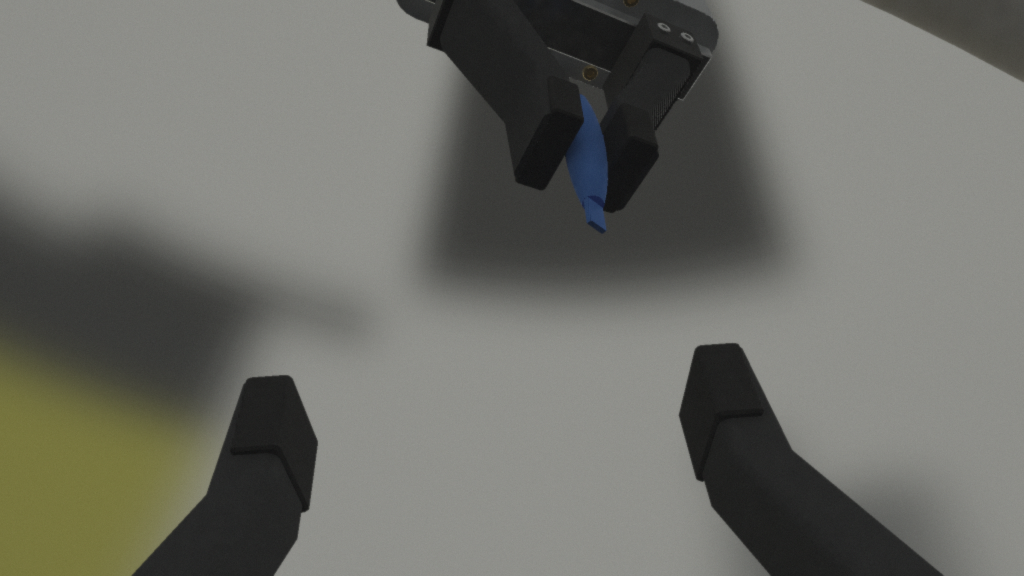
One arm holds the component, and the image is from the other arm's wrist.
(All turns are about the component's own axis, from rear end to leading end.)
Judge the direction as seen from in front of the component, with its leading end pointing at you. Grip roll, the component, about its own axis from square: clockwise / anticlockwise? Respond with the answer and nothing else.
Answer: clockwise
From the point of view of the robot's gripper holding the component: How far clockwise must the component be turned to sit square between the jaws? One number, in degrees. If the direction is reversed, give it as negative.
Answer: 18.4
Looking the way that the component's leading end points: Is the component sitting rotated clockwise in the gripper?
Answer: no
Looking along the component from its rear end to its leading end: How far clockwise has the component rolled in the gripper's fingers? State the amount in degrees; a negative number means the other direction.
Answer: -18.4
